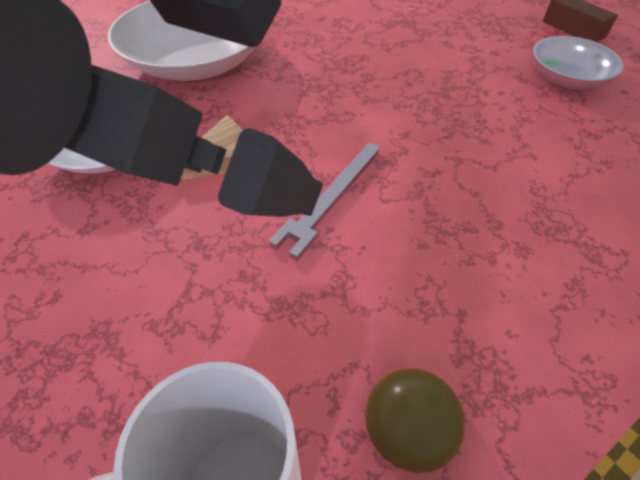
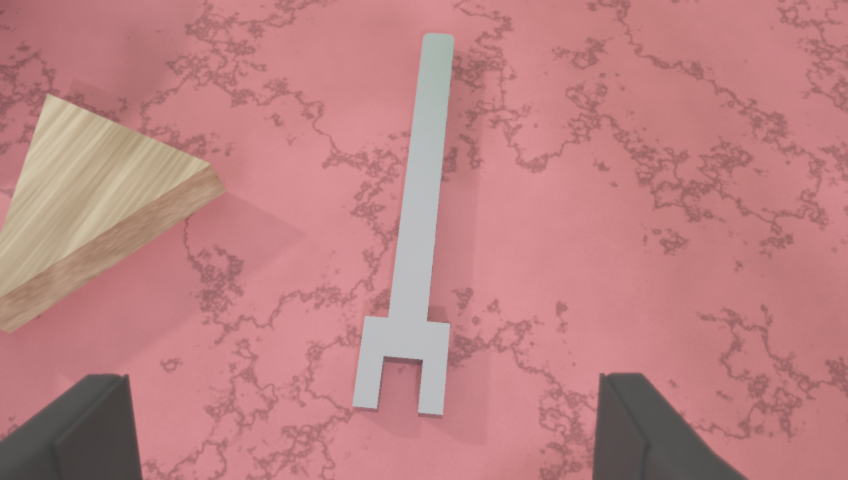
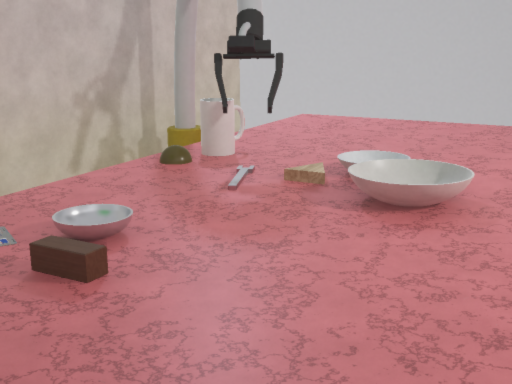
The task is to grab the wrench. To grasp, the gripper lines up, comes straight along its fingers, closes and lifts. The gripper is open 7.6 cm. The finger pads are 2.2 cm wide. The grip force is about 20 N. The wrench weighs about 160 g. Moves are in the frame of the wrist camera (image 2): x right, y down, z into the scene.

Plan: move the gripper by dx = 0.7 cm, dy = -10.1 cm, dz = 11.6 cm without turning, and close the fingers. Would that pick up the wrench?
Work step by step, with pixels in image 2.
Open fingertips: [309, 45] and [525, 44]
Their height above the table: 4.7 cm
Way in: clear.
Between the pads: nothing. They close 4.2 cm short of it.
Answer: No.
